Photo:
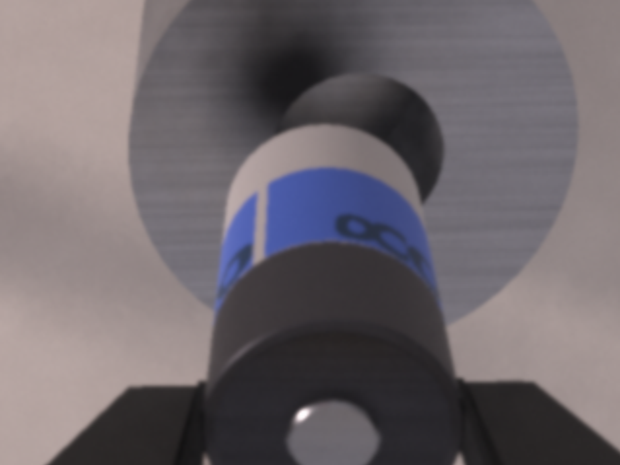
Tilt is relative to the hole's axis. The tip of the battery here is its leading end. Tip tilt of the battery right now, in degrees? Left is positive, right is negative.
-4°
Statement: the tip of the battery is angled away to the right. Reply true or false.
true
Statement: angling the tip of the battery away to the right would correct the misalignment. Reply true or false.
false
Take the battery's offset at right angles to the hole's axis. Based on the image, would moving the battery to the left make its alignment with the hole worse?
Yes
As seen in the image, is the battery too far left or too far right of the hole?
Too far left
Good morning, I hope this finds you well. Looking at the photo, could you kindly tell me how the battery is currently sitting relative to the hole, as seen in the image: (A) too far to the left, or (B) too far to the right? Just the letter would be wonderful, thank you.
A
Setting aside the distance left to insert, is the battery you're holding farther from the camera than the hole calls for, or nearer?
Nearer
